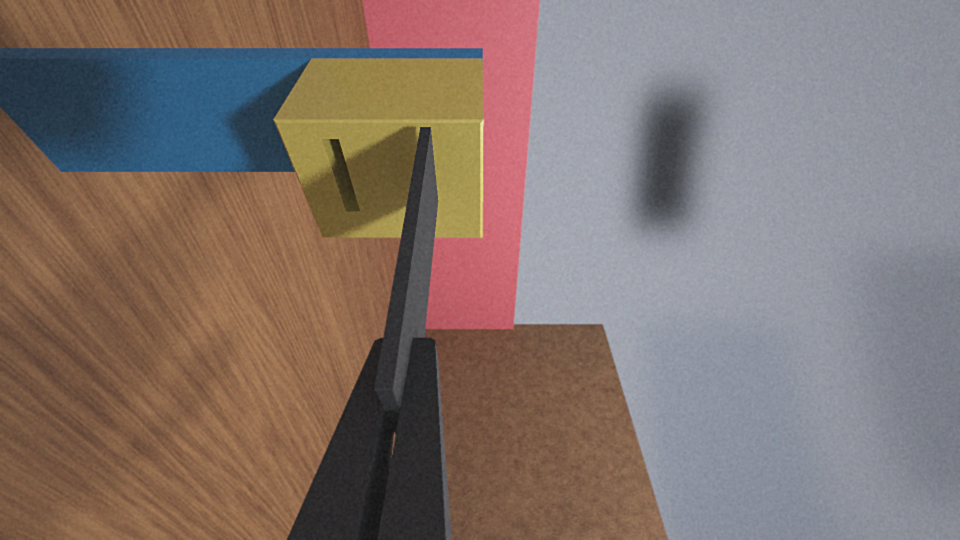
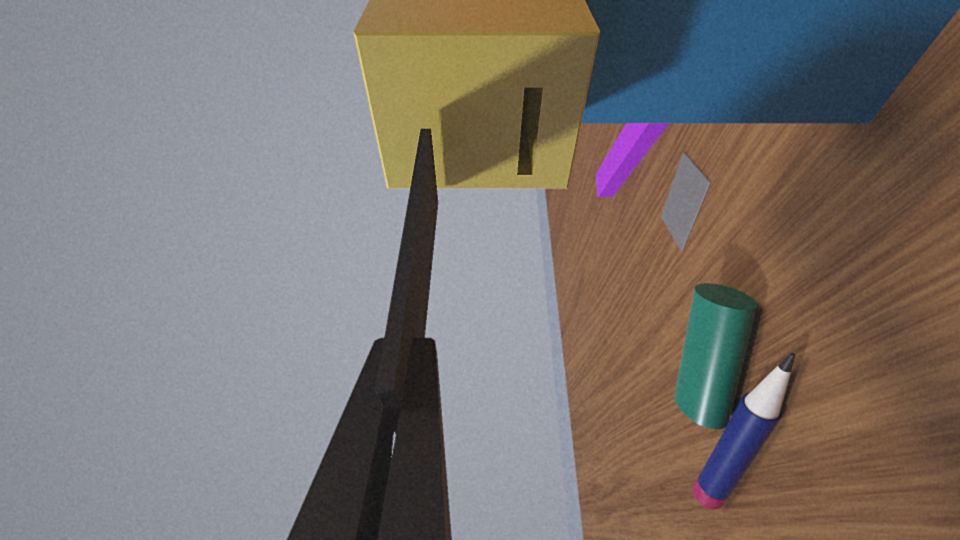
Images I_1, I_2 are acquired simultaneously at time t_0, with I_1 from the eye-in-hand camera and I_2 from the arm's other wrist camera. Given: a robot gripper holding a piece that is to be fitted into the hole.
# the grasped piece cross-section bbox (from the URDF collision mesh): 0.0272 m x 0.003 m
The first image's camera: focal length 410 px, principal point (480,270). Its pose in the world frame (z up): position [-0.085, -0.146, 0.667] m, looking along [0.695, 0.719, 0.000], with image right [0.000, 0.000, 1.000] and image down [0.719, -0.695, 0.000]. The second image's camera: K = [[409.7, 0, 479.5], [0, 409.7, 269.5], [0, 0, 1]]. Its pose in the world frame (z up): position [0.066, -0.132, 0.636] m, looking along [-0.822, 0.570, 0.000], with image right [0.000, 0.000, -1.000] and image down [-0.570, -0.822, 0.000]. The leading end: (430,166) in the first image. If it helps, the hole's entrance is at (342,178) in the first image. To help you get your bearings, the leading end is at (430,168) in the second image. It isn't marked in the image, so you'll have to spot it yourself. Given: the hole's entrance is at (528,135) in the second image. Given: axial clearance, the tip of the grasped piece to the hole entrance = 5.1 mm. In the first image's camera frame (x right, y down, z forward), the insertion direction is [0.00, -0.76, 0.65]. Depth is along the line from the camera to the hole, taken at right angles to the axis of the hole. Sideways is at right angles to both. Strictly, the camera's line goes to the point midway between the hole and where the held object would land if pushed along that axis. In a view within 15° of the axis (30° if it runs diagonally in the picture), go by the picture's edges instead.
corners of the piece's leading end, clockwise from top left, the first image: (420,126), (430,126), (438,200), (429,200)
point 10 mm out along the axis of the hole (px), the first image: (335,197)
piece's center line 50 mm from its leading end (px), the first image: (412,296)
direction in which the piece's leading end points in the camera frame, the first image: [0.00, -0.76, 0.65]
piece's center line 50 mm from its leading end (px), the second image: (413,298)
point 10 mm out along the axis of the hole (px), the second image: (531,154)
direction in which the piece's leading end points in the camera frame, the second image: [0.00, -0.76, 0.65]
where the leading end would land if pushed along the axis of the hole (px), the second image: (431,158)
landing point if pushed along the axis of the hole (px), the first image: (431,157)

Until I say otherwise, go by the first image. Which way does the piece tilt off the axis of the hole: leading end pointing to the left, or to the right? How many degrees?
0.0 degrees

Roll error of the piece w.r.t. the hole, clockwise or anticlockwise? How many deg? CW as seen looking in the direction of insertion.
0.0 degrees

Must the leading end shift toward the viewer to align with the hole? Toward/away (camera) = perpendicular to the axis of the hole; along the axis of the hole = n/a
no

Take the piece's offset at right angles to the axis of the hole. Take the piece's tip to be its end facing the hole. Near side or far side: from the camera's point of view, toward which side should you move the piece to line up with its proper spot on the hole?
Far side

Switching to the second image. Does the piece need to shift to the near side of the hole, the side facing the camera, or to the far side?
near

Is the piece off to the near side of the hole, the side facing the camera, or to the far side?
far
